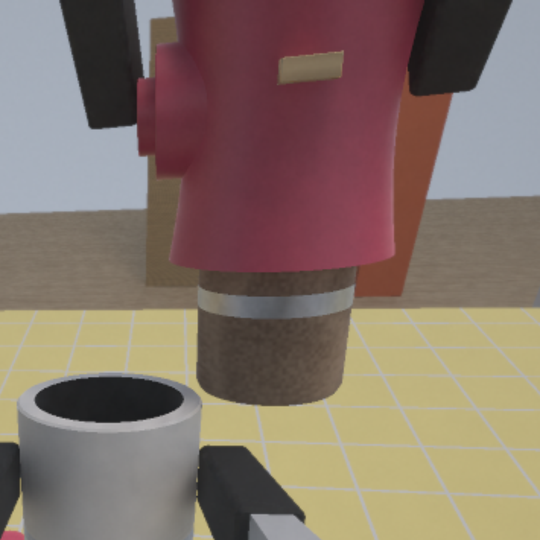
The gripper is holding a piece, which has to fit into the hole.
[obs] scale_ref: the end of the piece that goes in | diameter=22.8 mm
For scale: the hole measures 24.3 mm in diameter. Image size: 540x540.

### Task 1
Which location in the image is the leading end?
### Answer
(266, 383)
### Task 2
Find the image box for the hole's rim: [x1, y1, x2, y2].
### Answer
[34, 376, 183, 422]
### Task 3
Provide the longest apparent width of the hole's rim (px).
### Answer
149
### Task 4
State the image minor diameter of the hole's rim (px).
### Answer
46
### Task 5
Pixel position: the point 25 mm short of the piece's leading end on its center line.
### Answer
(278, 224)
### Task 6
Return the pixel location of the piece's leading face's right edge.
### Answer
(336, 383)
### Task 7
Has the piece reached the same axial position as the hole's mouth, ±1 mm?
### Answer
Yes
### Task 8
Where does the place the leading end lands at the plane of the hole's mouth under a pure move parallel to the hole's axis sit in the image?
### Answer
(266, 387)
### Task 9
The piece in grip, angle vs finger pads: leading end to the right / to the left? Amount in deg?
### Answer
0°
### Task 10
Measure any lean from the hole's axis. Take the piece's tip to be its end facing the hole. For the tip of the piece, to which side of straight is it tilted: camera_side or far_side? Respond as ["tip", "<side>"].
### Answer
["tip", "far_side"]
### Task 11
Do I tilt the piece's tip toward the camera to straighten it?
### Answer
Yes.
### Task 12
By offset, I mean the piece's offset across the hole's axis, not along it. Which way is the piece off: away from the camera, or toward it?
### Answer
away
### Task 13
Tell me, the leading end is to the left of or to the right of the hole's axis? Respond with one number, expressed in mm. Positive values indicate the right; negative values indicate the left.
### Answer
25.3
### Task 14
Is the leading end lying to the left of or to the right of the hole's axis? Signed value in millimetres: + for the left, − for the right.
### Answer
-25.3
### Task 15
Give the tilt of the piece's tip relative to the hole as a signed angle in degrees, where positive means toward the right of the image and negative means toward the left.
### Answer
+2°
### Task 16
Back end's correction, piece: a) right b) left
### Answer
a
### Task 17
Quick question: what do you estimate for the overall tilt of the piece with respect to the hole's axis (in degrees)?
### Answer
3
